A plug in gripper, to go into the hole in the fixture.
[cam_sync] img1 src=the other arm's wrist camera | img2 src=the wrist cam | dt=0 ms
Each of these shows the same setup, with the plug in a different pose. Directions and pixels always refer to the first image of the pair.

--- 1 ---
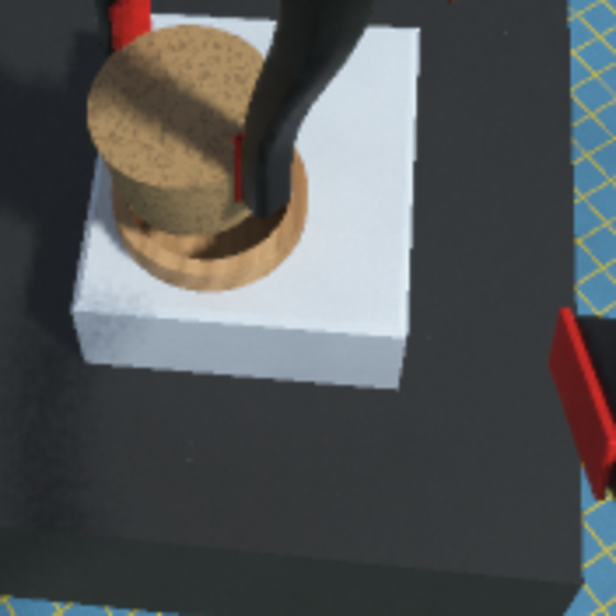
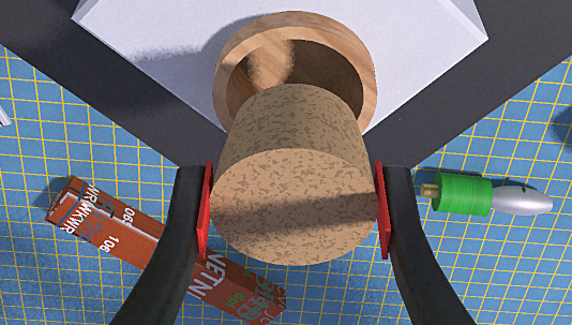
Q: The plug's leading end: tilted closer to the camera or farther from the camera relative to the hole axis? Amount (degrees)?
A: 1° farther
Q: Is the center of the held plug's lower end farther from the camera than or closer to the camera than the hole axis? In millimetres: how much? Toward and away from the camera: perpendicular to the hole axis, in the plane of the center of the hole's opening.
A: 1.8 mm closer
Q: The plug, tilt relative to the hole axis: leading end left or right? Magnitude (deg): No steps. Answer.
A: 3° right
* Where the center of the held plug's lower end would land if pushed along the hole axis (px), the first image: (197, 196)
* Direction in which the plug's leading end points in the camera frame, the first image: [0.11, 0.50, 0.86]
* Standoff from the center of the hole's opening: 9.3 mm

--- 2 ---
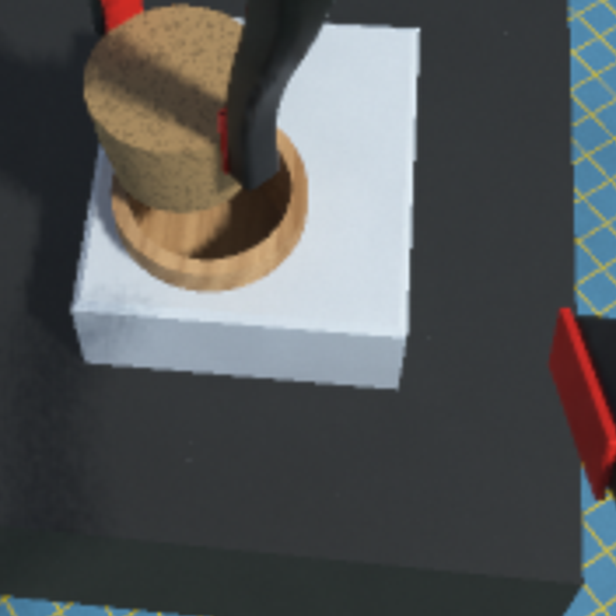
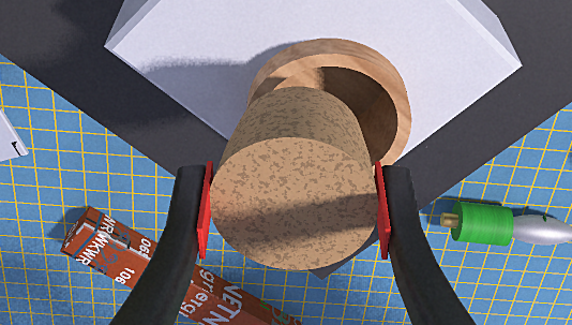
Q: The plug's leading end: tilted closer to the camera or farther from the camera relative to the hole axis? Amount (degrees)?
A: 3° closer
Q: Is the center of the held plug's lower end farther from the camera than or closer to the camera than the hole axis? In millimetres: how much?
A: 5.4 mm farther
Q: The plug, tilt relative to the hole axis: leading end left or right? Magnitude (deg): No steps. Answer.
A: 0°
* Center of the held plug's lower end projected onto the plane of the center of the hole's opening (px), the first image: (186, 165)
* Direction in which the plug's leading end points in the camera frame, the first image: [0.07, 0.57, 0.82]
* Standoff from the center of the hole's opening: 4.8 mm

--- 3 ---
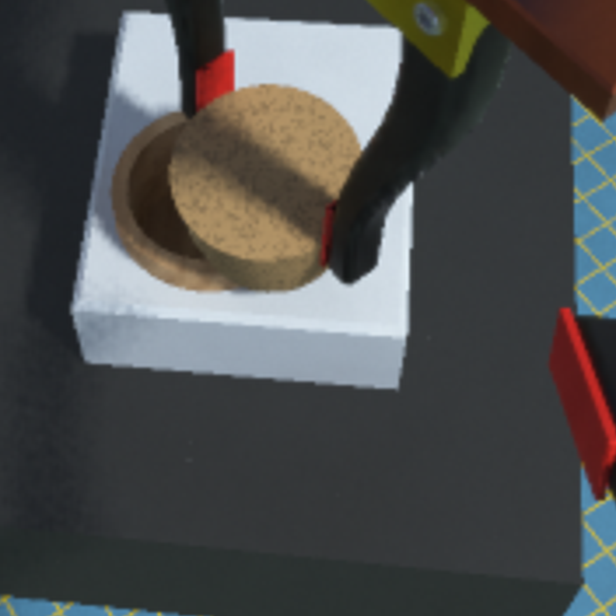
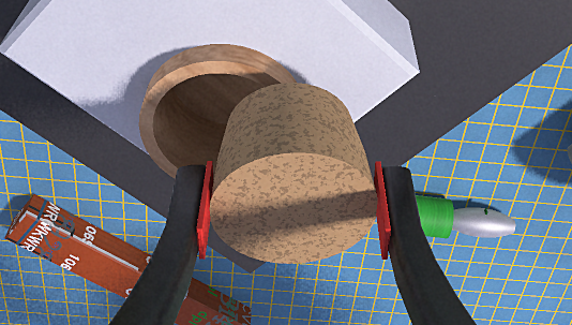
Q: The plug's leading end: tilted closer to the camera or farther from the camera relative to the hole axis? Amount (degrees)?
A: 6° farther
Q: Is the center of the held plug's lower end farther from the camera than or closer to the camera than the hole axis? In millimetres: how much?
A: 10.6 mm closer
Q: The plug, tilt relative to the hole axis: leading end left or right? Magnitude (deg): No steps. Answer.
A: 3° right
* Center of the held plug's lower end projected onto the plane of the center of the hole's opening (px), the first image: (272, 232)
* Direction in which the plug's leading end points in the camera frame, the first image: [0.11, 0.42, 0.90]
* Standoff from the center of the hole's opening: 3.6 mm

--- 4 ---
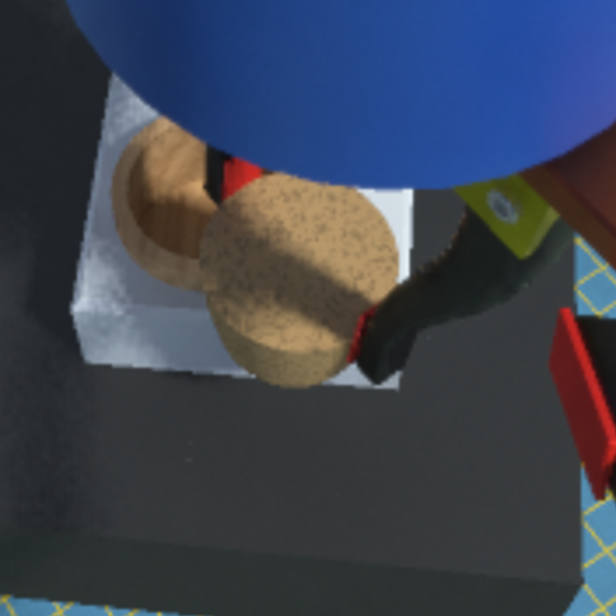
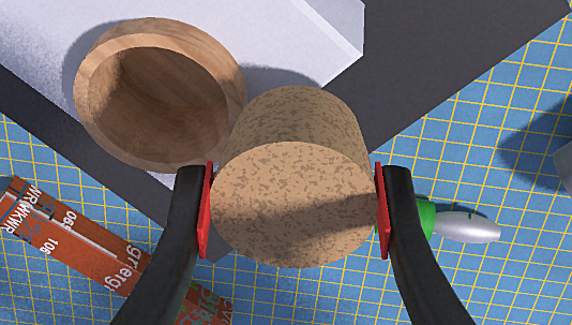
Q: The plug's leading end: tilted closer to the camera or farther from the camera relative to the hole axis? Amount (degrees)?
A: 2° farther
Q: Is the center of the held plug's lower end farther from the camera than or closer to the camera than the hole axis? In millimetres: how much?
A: 28.4 mm closer
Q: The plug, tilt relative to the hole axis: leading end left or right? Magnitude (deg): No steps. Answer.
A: 2° left
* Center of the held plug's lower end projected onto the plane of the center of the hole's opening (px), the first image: (292, 317)
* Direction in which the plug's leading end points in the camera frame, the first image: [0.03, 0.49, 0.87]
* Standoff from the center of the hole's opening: 0.9 mm
